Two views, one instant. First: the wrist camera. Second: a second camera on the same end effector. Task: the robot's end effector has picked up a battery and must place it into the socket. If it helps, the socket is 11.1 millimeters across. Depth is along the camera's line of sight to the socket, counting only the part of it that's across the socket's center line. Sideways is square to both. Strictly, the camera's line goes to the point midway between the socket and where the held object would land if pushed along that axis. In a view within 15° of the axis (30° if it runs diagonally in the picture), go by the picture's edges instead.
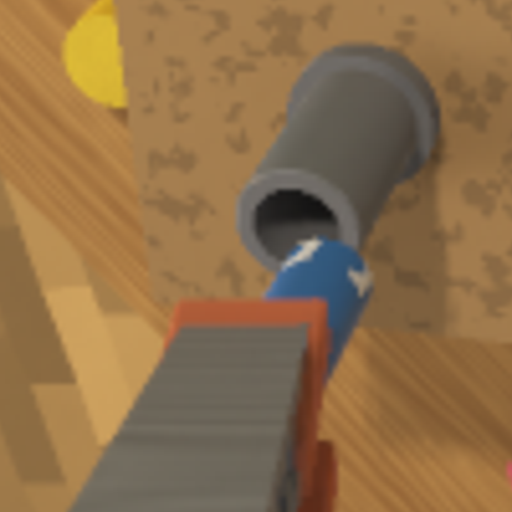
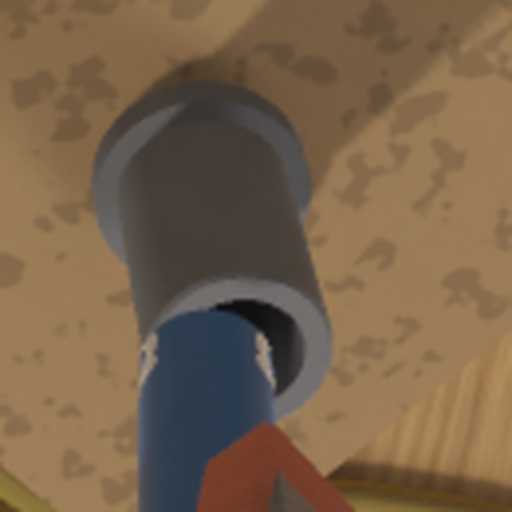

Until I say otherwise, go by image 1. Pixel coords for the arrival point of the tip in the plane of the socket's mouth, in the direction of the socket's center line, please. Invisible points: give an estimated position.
x=350, y=239
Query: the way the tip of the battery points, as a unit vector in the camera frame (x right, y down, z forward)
[0.19, -0.38, 0.91]
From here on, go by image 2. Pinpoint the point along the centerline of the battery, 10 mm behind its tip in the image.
x=207, y=436
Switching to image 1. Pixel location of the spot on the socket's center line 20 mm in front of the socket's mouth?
x=241, y=321
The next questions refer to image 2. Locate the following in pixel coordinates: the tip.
x=205, y=361
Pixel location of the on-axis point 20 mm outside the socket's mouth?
x=272, y=496
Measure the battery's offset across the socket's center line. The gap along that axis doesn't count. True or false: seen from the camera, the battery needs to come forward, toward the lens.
False
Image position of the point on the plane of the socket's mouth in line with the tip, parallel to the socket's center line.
x=193, y=303
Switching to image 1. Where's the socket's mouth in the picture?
x=296, y=229
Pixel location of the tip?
x=328, y=278
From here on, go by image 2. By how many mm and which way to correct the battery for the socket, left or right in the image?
2.8 mm right
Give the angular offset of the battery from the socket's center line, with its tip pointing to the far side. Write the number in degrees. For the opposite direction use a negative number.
0
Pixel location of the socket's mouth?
x=239, y=355
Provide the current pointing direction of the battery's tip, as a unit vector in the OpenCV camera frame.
[-0.11, -0.51, 0.85]
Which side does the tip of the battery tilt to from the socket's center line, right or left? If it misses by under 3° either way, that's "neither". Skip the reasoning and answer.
Right
